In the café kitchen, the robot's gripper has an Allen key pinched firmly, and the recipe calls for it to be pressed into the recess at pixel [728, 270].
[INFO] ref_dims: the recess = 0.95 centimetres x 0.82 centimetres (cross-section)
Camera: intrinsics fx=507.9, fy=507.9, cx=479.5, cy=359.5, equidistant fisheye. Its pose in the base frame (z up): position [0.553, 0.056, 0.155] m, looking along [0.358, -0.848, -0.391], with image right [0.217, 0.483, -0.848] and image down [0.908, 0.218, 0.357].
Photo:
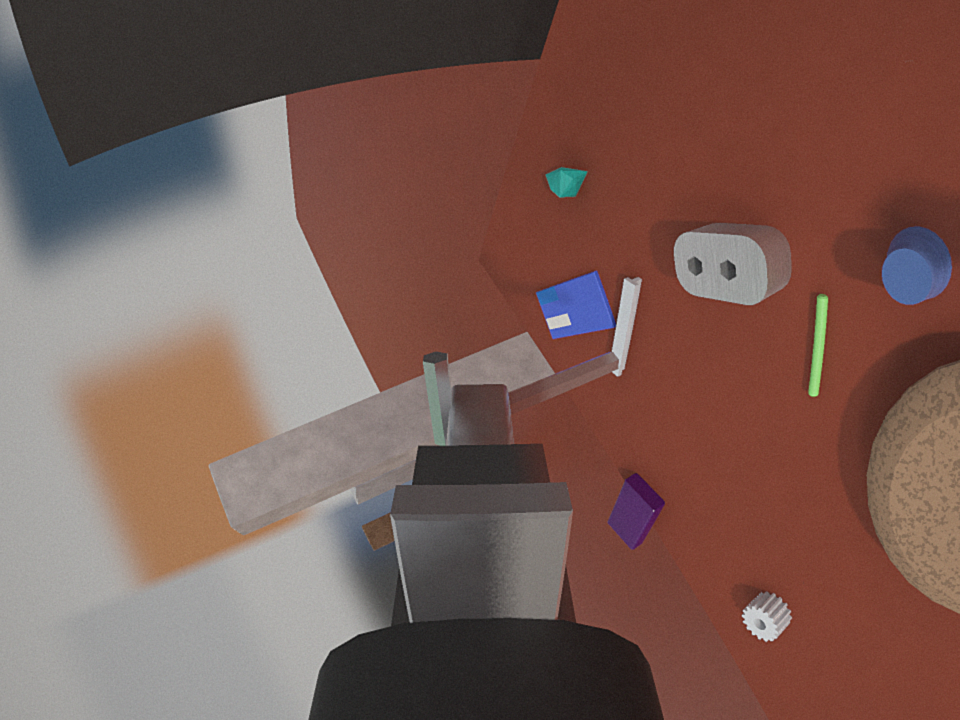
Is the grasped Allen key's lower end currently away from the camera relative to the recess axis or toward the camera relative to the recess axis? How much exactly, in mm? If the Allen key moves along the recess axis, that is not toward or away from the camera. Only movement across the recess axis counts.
Away, 43.2 mm
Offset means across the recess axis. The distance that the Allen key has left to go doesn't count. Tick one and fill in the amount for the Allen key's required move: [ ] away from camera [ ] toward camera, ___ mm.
Toward camera, 43.2 mm
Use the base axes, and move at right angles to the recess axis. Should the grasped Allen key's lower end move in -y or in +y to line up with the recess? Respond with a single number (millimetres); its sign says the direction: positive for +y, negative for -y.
+32.0
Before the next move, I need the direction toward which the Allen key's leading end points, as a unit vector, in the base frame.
[0.07, -0.02, -1.00]
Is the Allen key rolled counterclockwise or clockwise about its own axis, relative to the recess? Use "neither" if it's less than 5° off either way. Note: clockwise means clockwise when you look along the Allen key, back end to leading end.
Clockwise
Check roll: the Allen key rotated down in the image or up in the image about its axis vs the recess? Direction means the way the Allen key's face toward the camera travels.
Down
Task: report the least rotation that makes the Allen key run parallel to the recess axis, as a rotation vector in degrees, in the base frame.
[1, 4, 0]
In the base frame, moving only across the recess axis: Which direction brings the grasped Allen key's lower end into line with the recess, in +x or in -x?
-x
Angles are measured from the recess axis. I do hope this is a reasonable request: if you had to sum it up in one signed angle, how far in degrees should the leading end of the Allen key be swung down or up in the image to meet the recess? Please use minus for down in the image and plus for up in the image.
+3°
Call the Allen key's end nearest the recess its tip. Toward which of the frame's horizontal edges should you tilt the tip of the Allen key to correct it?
Toward the top edge
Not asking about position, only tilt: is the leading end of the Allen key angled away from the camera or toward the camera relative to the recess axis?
Away
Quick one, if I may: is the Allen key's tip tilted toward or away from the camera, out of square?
Away
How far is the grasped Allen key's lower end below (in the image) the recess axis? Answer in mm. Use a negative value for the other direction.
+13.1
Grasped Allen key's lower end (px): (613,360)
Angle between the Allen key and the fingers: 59°
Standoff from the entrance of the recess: 44.9 mm
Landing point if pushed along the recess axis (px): (678,327)
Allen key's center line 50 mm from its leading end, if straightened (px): (519,406)
